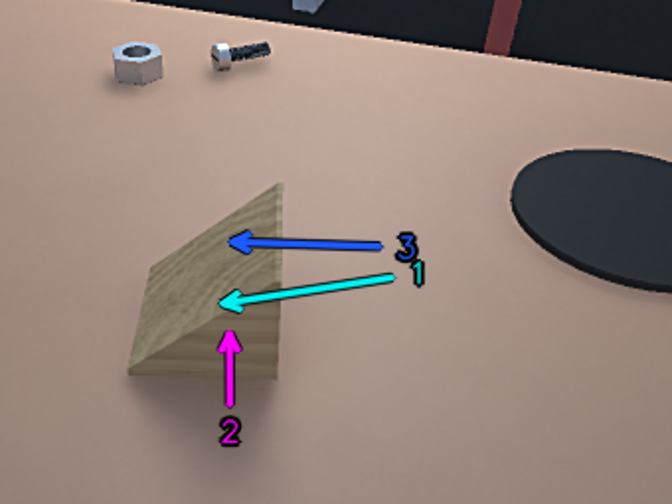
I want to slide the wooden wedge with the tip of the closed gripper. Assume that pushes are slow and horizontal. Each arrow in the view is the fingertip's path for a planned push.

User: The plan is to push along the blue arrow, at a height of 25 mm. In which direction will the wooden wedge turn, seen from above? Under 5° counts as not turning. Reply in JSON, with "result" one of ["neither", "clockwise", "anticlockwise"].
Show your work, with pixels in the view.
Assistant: The push goes from (379, 246) to (232, 241).
In the view, it goes mostly left.
The center of mass is at (228, 292). Projected to the push's height, it's at (228, 270).
The push's line passes above the center of mass.
Pushing left, above the center of mass, turns it counterclockwise.
Answer: {"result": "anticlockwise"}
